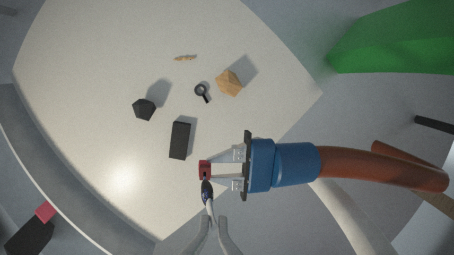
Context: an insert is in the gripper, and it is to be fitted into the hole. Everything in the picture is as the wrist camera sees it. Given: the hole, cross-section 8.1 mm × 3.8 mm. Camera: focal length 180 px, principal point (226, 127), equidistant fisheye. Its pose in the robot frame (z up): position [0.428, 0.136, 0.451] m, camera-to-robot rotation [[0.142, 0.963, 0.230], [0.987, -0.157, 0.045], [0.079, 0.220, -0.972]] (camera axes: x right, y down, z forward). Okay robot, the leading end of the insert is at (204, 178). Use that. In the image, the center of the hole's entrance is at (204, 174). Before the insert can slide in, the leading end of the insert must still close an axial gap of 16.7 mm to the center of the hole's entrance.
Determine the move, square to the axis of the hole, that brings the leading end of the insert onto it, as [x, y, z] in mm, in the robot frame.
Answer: [2.6, -0.5, 0.0]
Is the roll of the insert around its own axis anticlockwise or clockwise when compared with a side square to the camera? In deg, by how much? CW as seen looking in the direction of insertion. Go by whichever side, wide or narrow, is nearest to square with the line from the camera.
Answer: Hard to tell from this view: probably between 41.0 deg clockwise and 8.0 deg anticlockwise. I'd look again from closer, or from another side.
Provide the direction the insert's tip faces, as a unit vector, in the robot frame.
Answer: [-0.02, -0.12, -0.99]
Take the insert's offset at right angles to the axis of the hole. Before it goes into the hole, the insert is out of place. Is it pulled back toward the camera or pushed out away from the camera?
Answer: Pulled back
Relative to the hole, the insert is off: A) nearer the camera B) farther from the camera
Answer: A
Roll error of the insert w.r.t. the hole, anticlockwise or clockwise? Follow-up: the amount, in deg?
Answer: Hard to tell from this view: somewhere between 23.0 deg clockwise and 26.0 deg anticlockwise. I'd look again from closer, or from another side.
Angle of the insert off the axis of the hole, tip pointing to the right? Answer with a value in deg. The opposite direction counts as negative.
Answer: -6.1
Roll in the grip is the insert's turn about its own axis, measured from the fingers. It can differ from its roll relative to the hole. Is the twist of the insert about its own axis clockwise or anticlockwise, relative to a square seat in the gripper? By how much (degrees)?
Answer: Unclear from this view: somewhere between 39.0 deg clockwise and 10.0 deg anticlockwise. I'd look again from closer, or from another side.
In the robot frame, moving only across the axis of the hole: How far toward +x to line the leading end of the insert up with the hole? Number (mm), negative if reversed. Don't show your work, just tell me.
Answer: 3
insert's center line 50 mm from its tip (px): (208, 202)
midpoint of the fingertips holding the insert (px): (214, 216)
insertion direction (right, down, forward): [-0.09, -0.22, 0.97]
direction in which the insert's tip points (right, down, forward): [-0.20, -0.22, 0.96]
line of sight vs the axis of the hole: 27.6 deg
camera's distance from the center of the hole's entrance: 23.8 cm
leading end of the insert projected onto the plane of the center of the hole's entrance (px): (204, 172)
